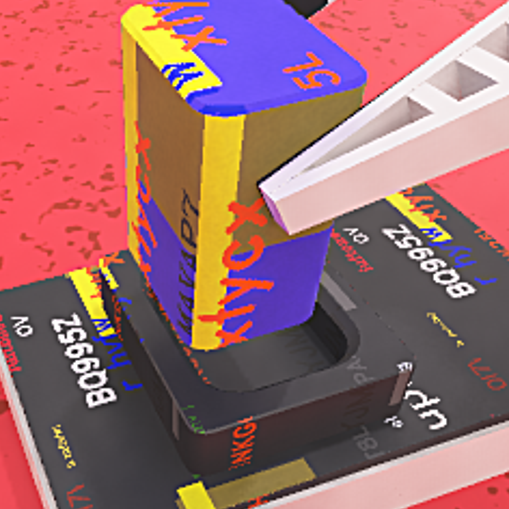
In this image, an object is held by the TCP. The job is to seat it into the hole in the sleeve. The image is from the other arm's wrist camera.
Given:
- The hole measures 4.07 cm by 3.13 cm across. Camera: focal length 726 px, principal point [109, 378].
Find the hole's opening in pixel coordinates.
[244, 305]

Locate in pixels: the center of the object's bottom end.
[215, 277]

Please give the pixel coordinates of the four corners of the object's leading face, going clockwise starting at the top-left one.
[126, 240], [234, 212], [315, 318], [193, 354]

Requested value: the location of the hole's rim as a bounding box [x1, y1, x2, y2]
[138, 233, 365, 394]

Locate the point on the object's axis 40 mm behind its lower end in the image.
[234, 66]

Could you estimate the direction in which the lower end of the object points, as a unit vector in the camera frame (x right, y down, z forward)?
[0.04, 0.65, 0.76]

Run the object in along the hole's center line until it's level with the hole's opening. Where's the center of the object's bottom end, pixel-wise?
[212, 334]

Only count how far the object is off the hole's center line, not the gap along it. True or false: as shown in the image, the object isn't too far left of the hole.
False

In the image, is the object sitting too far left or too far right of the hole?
Left

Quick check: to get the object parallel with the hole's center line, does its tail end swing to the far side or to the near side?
far side

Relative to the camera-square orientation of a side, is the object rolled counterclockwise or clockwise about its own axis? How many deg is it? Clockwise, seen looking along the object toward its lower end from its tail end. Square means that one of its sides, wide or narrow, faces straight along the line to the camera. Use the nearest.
counterclockwise, 28 deg

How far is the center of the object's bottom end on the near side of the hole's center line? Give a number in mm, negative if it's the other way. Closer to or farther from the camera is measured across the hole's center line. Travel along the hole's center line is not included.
9.4

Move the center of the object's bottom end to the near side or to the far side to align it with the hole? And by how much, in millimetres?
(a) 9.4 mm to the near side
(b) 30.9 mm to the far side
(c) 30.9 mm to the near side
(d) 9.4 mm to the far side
d
